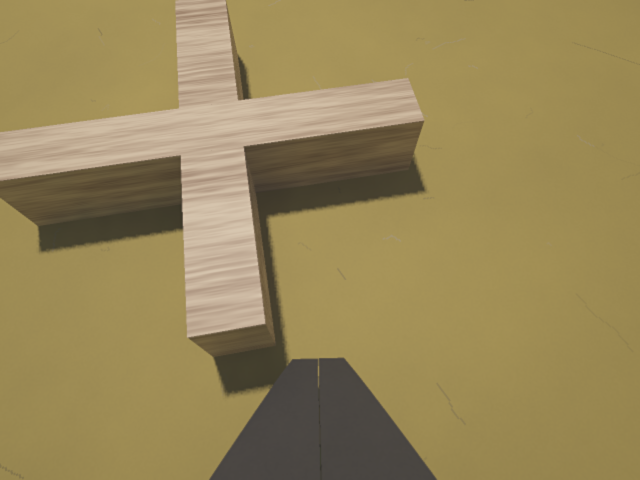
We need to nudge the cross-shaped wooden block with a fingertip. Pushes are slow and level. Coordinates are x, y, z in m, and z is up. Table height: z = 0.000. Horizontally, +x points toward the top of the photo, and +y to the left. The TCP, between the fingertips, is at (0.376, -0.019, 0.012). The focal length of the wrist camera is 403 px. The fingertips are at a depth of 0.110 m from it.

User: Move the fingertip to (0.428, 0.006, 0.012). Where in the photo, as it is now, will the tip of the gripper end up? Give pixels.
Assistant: (241, 204)

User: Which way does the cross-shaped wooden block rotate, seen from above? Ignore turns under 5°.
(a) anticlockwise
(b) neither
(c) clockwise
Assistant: c

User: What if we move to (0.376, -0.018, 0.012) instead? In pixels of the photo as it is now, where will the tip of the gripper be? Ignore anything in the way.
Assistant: (313, 369)

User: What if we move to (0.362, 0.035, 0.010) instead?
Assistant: (109, 425)
